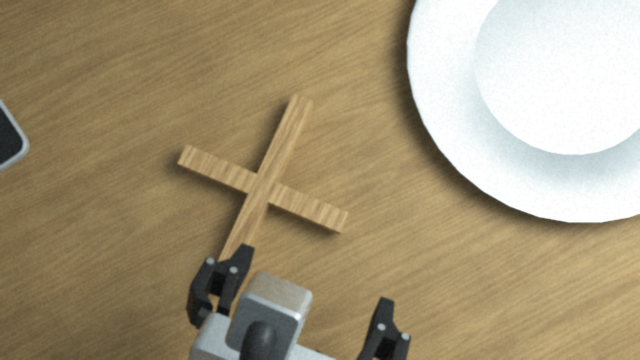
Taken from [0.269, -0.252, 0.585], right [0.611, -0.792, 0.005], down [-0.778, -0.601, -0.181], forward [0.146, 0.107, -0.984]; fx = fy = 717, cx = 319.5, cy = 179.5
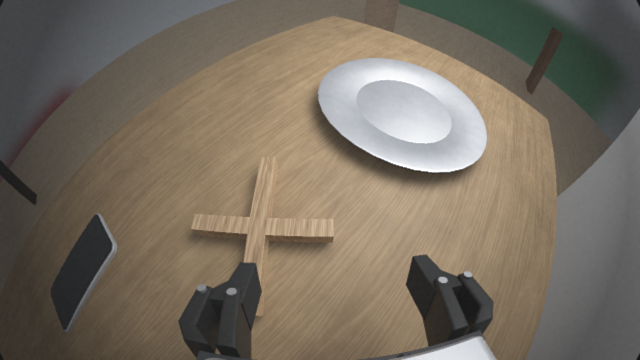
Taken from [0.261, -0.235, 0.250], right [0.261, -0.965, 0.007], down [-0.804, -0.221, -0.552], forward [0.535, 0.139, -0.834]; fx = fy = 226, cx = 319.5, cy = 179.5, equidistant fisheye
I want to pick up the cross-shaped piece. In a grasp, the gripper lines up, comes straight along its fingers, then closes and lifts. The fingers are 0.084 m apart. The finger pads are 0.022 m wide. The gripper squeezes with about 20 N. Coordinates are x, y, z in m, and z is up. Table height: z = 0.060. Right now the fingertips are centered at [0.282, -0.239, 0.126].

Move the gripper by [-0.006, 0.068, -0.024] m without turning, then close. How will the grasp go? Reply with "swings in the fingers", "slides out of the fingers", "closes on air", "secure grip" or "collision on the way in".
closes on air
